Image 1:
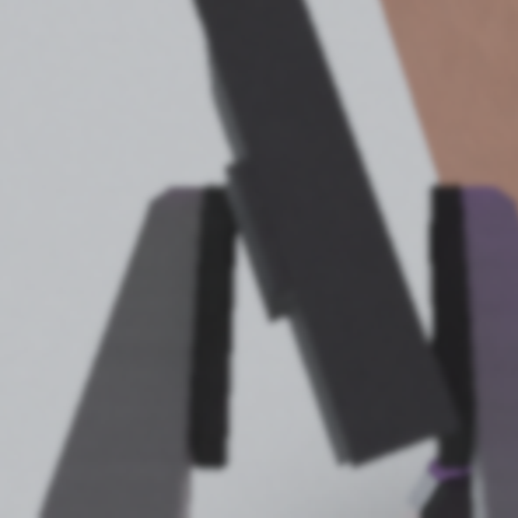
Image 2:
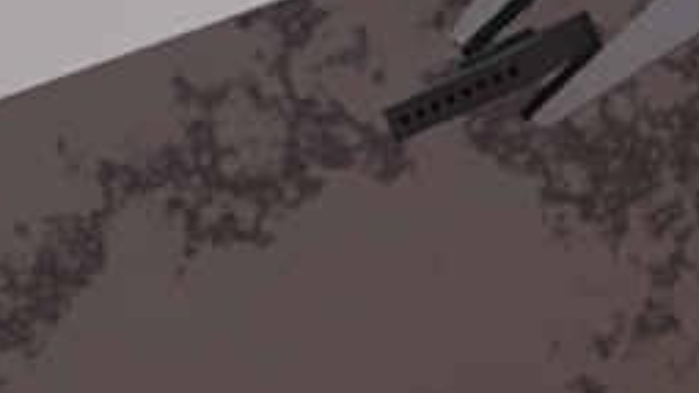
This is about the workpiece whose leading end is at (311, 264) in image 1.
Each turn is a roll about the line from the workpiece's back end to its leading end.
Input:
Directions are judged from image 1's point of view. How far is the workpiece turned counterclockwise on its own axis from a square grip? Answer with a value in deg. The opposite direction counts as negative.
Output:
20
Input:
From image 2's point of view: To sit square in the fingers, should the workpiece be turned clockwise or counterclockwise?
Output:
Counterclockwise
